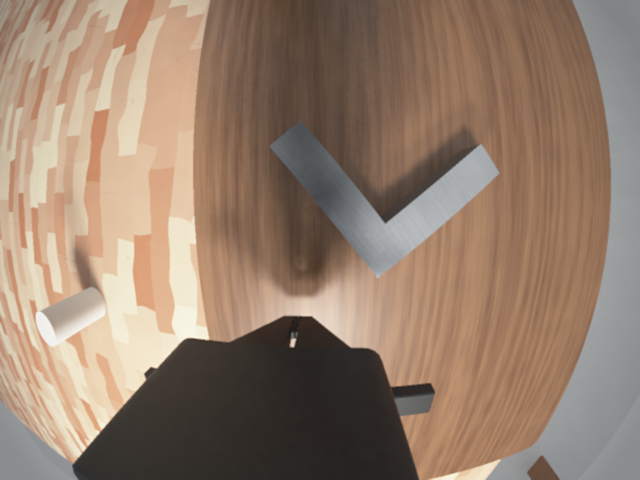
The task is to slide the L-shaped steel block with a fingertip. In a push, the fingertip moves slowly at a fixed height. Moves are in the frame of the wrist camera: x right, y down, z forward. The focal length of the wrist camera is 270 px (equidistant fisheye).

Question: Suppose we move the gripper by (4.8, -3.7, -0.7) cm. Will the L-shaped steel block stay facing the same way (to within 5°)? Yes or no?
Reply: No

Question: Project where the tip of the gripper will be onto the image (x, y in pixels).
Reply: (392, 249)
